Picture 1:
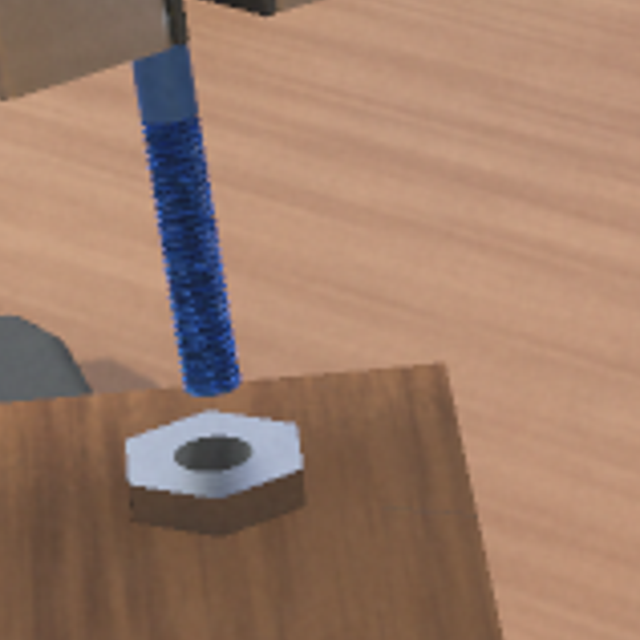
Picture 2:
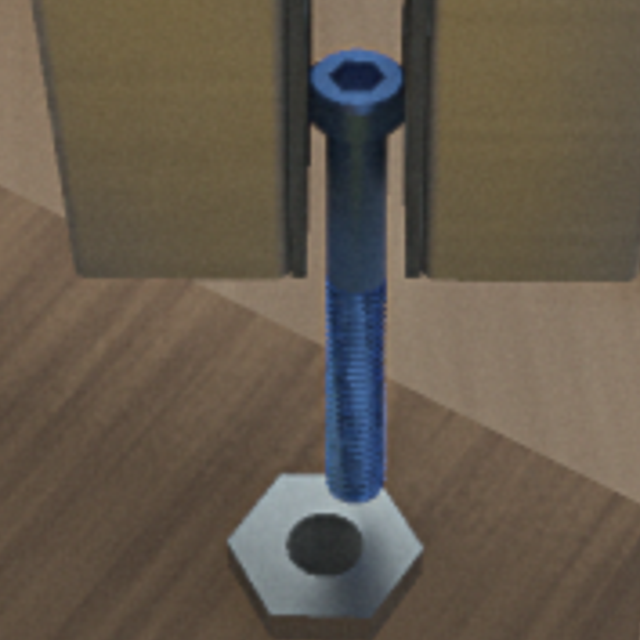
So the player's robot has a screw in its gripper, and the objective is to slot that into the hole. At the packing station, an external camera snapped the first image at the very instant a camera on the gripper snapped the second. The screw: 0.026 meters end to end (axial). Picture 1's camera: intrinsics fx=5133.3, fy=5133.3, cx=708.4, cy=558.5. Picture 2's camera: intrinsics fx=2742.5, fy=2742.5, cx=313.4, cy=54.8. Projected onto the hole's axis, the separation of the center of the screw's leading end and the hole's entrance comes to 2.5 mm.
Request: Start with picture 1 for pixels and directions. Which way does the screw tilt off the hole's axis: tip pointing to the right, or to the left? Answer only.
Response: right
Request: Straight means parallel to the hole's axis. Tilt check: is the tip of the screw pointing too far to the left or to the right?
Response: right
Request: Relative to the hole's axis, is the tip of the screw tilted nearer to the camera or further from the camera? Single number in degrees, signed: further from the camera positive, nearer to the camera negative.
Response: -6
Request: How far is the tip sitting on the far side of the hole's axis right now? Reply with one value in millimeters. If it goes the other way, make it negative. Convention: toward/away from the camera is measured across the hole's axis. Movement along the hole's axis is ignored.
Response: +2.4
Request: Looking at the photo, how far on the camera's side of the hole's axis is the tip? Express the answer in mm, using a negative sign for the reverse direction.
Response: -2.4
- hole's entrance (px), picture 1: (213, 454)
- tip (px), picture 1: (212, 387)
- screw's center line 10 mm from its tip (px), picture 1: (183, 199)
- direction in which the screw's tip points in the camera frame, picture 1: [0.11, 0.92, 0.38]
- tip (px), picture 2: (355, 484)
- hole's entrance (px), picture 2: (324, 544)
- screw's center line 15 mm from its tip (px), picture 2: (356, 264)
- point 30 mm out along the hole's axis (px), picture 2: (319, 137)
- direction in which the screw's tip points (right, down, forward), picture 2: [0.01, 0.80, 0.61]
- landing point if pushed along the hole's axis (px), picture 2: (355, 514)
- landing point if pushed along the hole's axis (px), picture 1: (216, 432)
